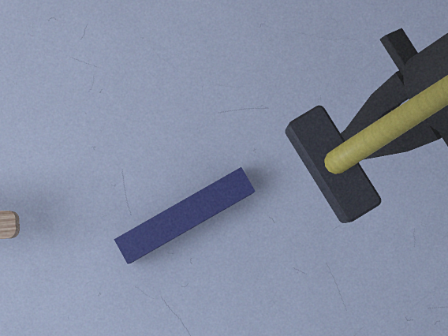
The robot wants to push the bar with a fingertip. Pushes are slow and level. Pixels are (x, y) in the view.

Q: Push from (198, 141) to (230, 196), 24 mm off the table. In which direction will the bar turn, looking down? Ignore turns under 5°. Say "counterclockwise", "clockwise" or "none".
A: clockwise
